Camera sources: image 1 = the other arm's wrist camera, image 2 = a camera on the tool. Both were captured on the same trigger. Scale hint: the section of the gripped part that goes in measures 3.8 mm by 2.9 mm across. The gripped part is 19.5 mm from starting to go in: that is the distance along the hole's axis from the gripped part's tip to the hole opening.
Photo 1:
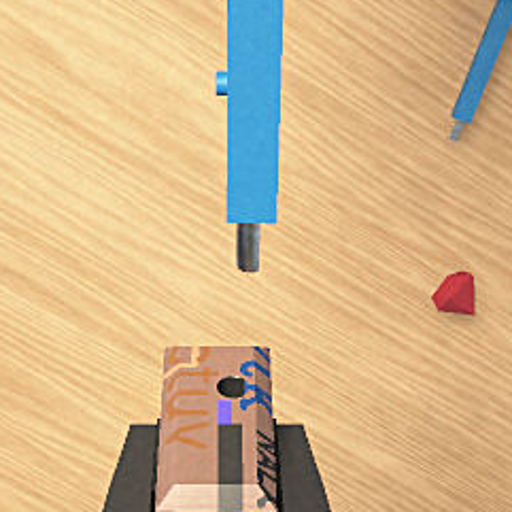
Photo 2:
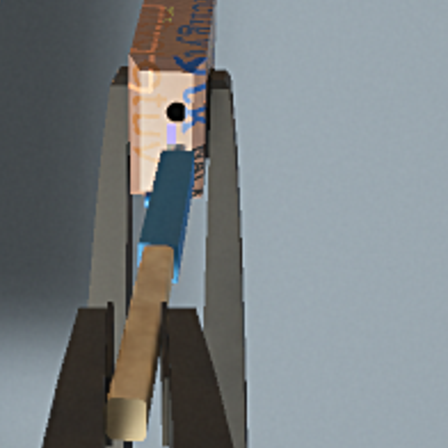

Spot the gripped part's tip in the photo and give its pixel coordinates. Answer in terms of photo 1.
(250, 266)
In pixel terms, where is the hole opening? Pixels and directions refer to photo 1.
(233, 386)
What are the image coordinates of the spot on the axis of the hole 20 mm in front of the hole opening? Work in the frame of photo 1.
(234, 269)
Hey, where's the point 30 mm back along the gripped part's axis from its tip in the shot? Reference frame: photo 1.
(254, 33)
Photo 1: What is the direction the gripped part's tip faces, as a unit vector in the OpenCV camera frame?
[0.00, 0.83, 0.55]
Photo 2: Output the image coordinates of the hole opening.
(177, 112)
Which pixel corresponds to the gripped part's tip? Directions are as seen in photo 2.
(180, 152)
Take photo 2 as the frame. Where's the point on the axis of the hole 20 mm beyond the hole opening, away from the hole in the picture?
(169, 158)
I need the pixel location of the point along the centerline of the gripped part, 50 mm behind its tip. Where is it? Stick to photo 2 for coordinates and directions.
(158, 262)
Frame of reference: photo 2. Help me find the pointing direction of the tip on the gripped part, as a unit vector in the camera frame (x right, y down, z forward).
[0.12, -0.39, 0.91]
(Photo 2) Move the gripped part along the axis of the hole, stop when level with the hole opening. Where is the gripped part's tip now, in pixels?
(187, 107)
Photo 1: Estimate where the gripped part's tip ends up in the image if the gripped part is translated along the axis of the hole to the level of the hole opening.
(247, 381)
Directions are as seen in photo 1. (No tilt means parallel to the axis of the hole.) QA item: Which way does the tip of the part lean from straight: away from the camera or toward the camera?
The tip leans 8° toward the camera.
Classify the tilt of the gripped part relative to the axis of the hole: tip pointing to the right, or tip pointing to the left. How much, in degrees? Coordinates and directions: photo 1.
0°
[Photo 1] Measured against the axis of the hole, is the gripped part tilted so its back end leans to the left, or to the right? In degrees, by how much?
0°
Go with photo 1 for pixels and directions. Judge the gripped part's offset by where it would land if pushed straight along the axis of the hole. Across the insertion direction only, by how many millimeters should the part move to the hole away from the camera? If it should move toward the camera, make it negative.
-1.2 mm
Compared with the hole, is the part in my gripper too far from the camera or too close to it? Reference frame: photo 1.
It's too far from the camera.
